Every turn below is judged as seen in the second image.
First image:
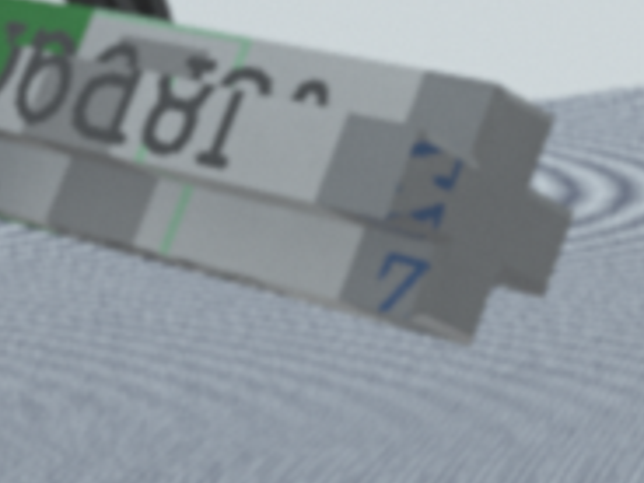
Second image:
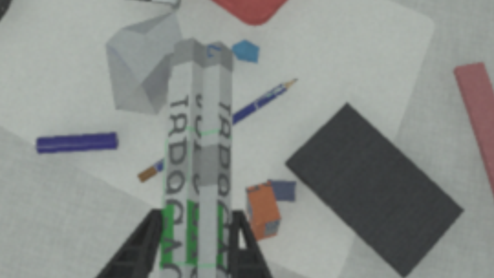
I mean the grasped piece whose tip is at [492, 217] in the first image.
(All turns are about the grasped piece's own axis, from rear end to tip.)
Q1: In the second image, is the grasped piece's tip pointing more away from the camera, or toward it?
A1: Away

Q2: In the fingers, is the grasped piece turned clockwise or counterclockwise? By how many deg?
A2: 30 degrees counterclockwise

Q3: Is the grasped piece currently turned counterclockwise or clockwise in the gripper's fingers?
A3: Counterclockwise
